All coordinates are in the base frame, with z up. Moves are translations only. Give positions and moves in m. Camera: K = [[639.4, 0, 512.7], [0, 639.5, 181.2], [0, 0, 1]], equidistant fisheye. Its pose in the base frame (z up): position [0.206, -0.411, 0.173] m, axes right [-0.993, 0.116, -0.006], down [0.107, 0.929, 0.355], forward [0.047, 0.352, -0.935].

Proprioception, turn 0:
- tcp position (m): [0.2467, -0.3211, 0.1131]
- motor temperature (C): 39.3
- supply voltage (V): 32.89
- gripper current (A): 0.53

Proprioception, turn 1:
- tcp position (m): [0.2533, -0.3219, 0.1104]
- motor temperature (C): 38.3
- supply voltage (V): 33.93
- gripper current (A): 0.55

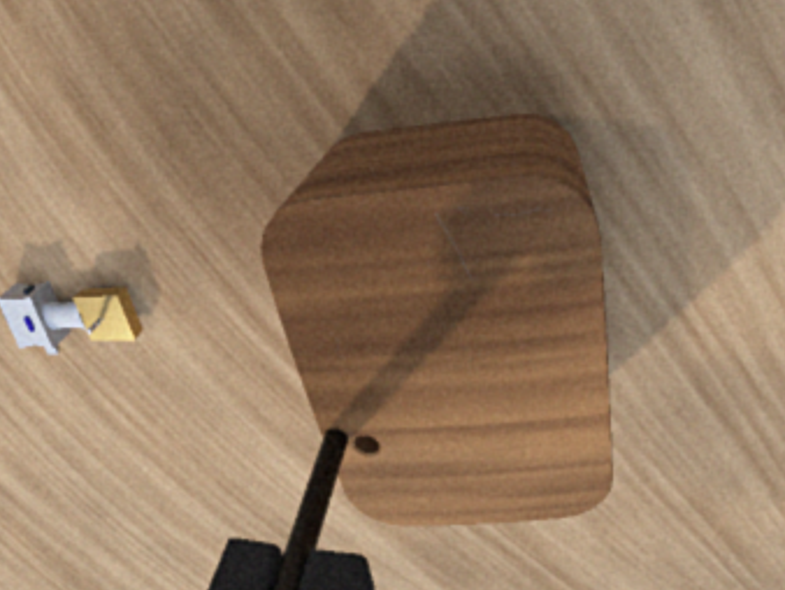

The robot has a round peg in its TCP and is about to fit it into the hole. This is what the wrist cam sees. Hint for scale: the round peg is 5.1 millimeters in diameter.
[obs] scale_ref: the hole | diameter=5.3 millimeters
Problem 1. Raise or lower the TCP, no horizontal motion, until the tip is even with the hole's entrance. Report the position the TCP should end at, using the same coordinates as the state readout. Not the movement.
[0.2533, -0.3219, 0.1102]
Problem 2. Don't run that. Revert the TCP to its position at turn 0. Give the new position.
[0.2467, -0.3211, 0.1131]
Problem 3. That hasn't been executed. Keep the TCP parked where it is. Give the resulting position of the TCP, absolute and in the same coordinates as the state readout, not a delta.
[0.2533, -0.3219, 0.1104]
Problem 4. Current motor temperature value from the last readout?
38.3 C
